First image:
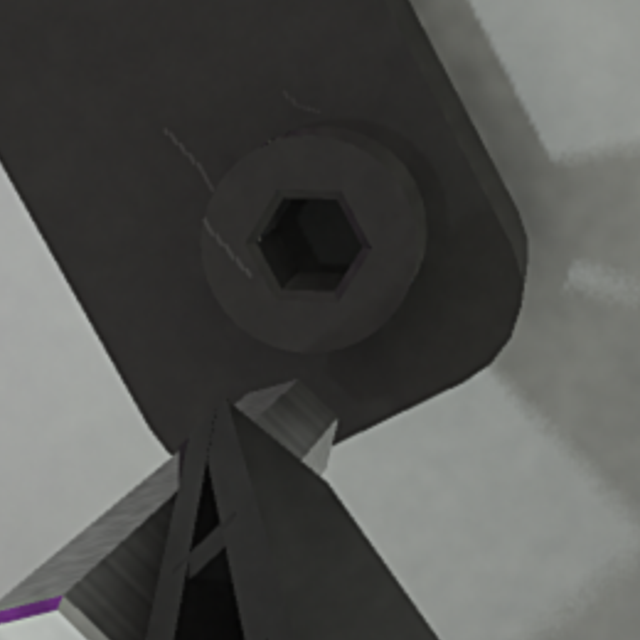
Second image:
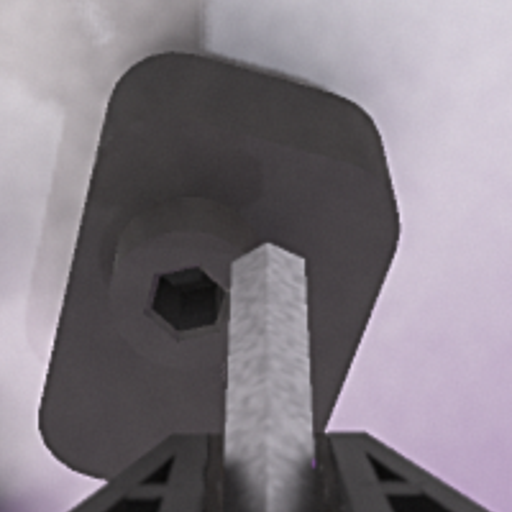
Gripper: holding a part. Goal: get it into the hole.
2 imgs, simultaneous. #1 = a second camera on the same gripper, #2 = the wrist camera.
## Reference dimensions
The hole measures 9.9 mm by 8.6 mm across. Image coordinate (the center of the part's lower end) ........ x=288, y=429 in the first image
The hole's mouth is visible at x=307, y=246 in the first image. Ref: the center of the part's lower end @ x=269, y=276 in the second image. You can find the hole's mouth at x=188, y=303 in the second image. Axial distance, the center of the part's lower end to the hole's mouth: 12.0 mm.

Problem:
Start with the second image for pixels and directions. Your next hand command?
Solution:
Tilt the part's tail end 4° toward the viewer, pivoting on its tip. Twist it 19° clockwise, as seen from its tail end. Shift the part 10 mm to the left and 10 mm away from the viewer. Then guide it straight in.
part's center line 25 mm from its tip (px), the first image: x=222, y=497
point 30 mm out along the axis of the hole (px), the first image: x=248, y=306
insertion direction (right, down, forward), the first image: [0.23, -0.26, 0.94]
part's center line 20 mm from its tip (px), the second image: x=269, y=380
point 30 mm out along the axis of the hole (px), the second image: x=178, y=441
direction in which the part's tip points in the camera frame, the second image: [0.01, -0.65, 0.76]
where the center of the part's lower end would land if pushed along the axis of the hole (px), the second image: x=267, y=229
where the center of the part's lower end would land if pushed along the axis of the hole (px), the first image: x=308, y=397
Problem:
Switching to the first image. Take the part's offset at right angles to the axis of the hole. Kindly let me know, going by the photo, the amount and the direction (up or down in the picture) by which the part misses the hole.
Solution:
Down, 14 mm
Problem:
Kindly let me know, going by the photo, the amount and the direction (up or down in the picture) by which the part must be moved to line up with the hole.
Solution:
Up, 14 mm
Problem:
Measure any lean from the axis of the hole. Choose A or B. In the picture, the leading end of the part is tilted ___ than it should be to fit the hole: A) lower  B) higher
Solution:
A
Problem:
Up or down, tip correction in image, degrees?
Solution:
Up 3°
